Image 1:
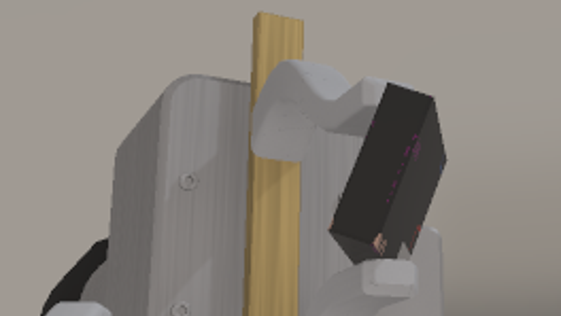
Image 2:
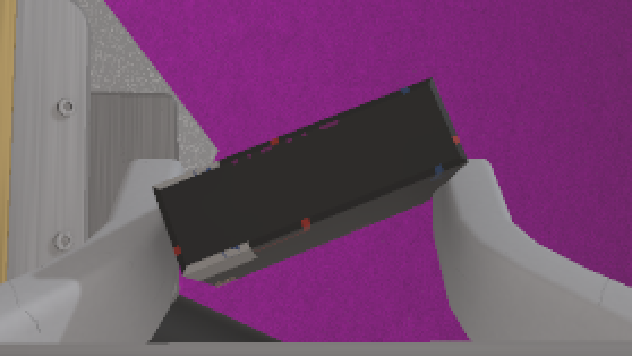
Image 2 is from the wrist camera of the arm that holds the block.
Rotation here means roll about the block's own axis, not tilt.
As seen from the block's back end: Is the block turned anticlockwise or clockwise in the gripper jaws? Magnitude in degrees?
Anticlockwise, 21.3°
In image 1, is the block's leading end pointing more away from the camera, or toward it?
Toward
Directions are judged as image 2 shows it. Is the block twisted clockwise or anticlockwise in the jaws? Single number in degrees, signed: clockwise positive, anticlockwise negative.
-21.3
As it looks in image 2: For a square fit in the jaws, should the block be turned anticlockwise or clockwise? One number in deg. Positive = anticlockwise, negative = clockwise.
-21.3
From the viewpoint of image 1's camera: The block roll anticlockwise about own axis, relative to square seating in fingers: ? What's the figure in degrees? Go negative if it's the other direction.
-21.3
